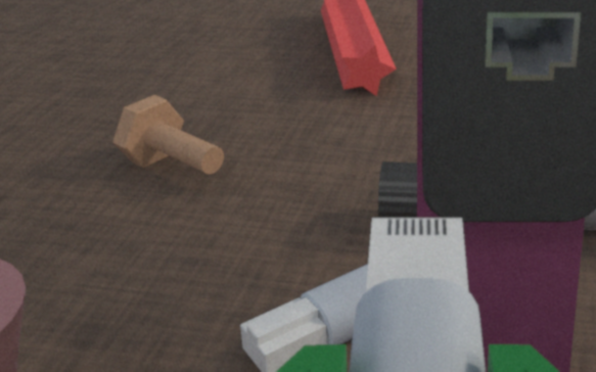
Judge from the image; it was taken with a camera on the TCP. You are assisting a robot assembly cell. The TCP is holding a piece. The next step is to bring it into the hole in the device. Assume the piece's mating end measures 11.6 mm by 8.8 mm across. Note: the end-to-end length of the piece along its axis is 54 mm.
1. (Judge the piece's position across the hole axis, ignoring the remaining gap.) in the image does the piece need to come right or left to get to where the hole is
right
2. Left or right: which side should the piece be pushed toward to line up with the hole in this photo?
right
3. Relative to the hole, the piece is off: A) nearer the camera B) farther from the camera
B
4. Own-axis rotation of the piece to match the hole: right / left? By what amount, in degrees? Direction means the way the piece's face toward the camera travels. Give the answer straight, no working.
0°
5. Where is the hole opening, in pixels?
(532, 40)
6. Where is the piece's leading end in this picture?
(417, 238)
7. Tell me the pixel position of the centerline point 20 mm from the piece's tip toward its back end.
(417, 347)
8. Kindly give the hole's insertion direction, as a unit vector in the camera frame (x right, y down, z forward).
[0.00, -0.40, 0.92]
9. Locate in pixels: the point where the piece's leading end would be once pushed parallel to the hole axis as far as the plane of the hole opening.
(417, 143)
